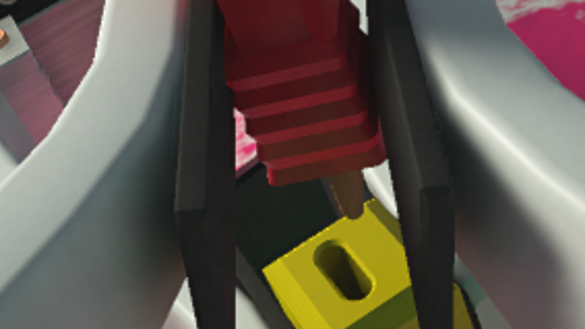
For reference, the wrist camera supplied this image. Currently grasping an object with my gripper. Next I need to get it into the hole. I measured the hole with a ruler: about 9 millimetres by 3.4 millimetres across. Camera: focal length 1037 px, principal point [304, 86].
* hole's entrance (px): [343, 269]
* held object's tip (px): [355, 197]
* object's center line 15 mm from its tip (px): [312, 92]
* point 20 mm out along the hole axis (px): [287, 144]
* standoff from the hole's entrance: 0.69 cm
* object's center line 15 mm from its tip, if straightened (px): [314, 97]
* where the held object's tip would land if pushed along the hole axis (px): [372, 237]

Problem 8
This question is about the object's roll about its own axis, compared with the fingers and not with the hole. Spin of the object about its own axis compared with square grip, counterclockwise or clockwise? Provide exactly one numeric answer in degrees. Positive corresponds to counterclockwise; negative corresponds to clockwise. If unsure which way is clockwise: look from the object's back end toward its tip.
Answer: -7

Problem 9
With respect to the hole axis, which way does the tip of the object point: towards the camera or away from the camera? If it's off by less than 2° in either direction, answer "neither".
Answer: towards

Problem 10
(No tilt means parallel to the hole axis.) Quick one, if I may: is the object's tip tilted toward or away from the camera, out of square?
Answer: Toward

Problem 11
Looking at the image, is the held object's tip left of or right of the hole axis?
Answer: right

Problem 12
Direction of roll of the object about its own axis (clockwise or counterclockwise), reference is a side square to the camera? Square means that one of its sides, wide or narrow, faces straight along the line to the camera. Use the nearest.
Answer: clockwise

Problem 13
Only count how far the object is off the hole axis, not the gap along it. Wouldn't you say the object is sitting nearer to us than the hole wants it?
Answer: No

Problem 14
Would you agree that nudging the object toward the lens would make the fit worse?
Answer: No

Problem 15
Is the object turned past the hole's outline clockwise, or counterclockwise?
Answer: clockwise

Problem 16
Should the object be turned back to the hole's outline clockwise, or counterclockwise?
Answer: counterclockwise
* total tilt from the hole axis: 3°
